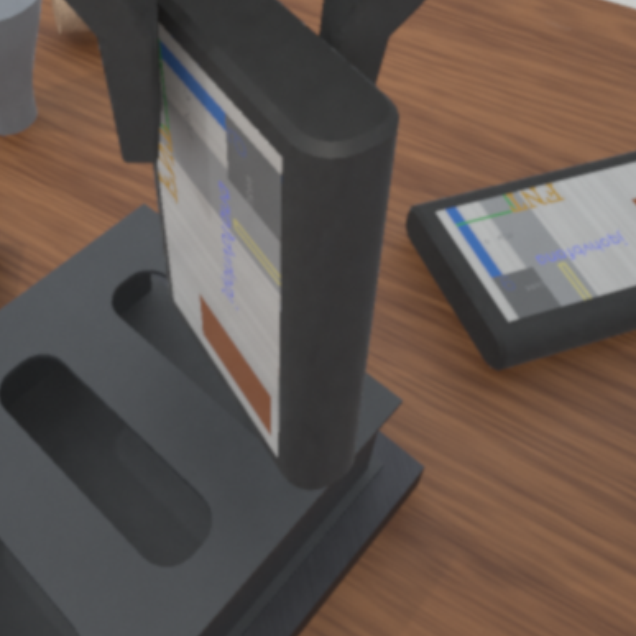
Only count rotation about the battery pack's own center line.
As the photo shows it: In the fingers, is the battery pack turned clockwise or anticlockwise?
anticlockwise
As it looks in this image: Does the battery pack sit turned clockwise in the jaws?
no
